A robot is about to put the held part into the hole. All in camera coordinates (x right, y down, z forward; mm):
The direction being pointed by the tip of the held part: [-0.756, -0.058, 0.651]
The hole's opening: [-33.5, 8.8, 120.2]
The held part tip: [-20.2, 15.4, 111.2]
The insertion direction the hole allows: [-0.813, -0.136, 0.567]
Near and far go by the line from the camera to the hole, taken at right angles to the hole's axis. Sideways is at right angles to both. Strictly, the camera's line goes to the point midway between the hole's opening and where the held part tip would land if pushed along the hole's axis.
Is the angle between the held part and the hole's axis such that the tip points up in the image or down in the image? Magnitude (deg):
3 degrees down
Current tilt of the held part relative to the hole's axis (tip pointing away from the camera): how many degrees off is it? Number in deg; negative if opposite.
7
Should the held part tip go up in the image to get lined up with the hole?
yes
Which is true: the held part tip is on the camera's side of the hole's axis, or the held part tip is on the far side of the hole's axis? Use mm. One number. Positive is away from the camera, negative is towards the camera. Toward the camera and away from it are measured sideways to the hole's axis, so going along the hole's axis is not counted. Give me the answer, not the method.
1.5
